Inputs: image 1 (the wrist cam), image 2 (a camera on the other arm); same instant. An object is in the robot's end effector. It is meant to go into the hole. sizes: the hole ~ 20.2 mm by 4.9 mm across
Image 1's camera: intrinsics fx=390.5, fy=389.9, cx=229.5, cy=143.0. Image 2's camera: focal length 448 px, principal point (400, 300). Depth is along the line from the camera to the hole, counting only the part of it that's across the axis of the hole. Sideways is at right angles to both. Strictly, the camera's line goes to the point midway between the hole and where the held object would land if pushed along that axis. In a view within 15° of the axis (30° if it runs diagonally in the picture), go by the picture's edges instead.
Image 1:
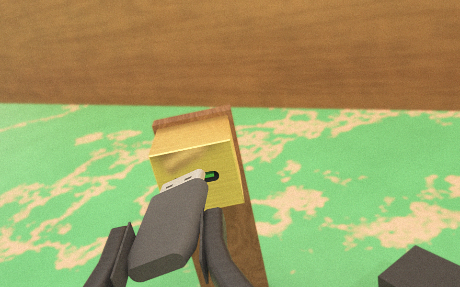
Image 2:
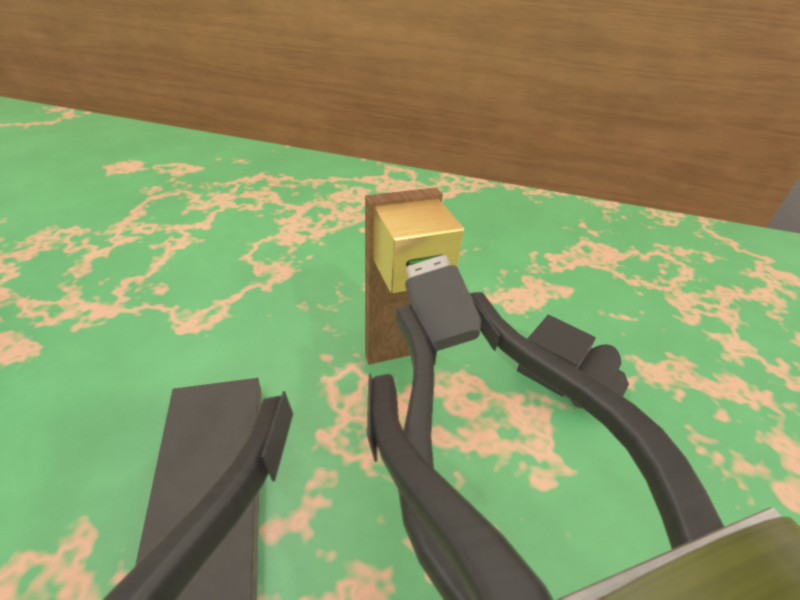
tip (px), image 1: (183, 180)
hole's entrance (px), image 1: (195, 179)
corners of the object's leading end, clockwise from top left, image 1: (160, 185), (201, 167), (207, 175), (166, 193)
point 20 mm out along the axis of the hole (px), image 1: (194, 204)
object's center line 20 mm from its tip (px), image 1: (173, 212)
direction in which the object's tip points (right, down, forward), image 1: [0.07, -0.48, 0.87]
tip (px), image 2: (426, 263)
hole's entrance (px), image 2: (425, 261)
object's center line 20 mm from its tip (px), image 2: (437, 294)
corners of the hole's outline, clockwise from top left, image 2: (406, 260), (445, 253), (444, 262), (405, 268)
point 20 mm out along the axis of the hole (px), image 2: (442, 286)
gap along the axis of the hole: 8.6 mm
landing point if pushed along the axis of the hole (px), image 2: (419, 253)
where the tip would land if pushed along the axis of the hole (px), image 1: (184, 170)
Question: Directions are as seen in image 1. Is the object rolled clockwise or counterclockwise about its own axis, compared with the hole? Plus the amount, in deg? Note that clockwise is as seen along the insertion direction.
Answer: 17 degrees counterclockwise
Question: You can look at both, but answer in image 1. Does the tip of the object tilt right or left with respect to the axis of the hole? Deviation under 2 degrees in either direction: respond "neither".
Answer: right
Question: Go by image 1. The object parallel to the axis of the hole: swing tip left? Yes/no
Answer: yes
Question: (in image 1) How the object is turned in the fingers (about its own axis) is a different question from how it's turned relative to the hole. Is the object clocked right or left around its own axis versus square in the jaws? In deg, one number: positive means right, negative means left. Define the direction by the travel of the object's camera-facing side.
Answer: -18
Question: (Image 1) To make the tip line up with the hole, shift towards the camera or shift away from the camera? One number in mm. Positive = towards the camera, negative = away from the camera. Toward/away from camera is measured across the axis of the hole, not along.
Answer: -3.7
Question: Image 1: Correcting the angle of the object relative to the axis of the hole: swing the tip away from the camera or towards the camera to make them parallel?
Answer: away
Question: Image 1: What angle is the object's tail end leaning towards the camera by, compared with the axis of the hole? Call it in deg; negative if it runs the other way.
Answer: -7
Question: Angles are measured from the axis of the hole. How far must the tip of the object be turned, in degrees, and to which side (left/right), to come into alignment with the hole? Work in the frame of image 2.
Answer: 9 degrees, left
